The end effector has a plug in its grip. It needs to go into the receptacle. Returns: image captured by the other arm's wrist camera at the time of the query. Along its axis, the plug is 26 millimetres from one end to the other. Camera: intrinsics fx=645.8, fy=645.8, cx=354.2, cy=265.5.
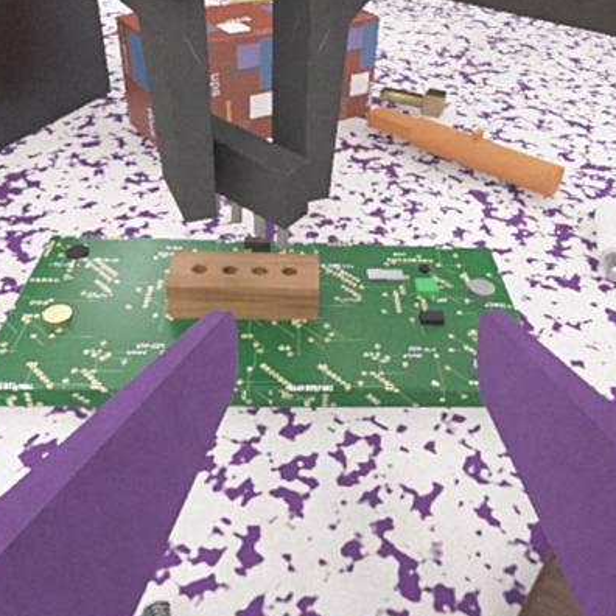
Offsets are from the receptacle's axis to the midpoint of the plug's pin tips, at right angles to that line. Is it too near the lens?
No

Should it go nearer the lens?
Yes

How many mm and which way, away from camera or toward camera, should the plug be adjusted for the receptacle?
6 mm toward the camera.

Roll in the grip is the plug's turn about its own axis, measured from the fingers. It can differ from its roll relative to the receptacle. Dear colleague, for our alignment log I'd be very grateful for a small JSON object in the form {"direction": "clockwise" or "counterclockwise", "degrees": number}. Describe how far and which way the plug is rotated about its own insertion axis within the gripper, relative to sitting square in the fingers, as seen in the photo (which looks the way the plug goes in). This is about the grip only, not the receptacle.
{"direction": "counterclockwise", "degrees": 29}

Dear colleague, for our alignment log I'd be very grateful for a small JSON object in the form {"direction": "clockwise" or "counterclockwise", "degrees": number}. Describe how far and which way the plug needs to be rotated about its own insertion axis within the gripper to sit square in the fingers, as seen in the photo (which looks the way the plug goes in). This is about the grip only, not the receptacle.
{"direction": "clockwise", "degrees": 29}

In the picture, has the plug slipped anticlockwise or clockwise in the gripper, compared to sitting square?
anticlockwise

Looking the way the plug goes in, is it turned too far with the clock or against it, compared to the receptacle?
With it

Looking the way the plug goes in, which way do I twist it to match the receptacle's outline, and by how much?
Counterclockwise, 39°

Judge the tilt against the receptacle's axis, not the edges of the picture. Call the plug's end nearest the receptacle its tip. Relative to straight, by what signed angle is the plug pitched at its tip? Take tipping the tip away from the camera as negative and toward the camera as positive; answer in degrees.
-5°

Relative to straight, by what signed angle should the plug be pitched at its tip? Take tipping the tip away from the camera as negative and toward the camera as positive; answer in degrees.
+5°

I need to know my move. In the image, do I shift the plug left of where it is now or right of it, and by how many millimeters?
Left of it, 1 mm

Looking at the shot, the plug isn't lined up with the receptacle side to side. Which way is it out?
Right
